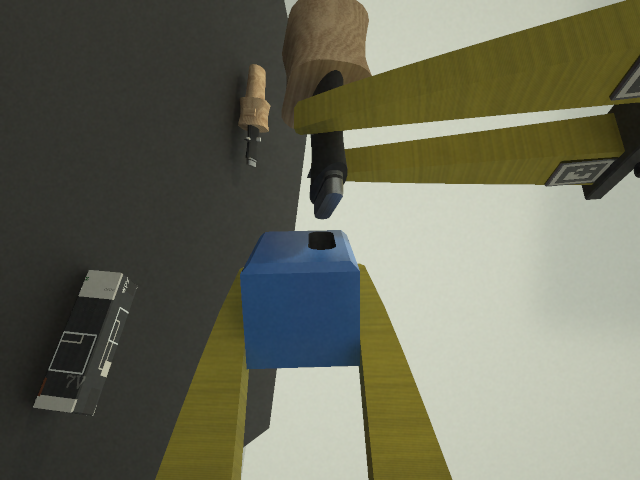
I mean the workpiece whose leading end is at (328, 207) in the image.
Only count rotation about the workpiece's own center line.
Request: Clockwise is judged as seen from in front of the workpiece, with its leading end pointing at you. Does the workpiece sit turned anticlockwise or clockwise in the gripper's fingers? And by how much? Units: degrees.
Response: 23° clockwise
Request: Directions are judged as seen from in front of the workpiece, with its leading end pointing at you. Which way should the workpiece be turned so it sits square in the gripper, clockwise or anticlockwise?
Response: Anticlockwise
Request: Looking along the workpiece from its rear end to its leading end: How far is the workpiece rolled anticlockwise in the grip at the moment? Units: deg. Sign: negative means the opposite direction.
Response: 23
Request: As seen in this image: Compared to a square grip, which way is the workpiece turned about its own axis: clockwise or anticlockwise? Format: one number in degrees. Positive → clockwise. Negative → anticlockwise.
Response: 23
